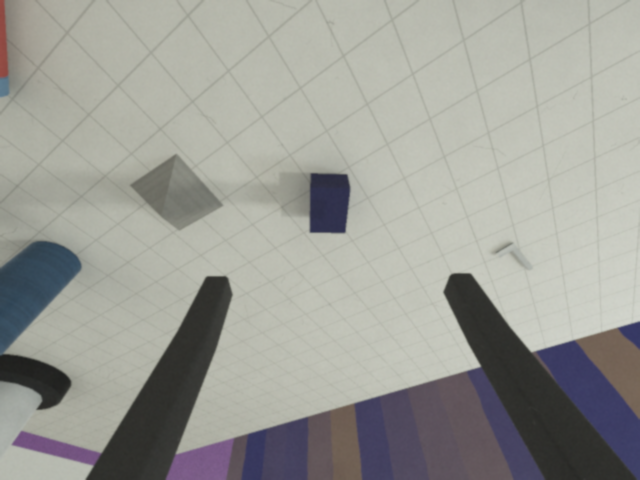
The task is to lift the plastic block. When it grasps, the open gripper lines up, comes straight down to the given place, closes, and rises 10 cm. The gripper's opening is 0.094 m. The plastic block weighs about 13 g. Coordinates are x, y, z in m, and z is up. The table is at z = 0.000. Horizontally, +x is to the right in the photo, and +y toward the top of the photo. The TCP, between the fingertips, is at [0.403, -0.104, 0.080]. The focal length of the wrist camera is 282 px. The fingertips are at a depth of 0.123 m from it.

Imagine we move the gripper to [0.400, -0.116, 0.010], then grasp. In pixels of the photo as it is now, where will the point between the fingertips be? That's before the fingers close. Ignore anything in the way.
[326, 218]

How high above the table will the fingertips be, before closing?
0.010 m

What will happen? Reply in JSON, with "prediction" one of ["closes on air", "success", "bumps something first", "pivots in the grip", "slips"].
{"prediction": "success"}

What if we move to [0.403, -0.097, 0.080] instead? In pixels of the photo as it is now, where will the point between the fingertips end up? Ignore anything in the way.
[339, 273]

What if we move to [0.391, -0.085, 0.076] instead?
[311, 246]
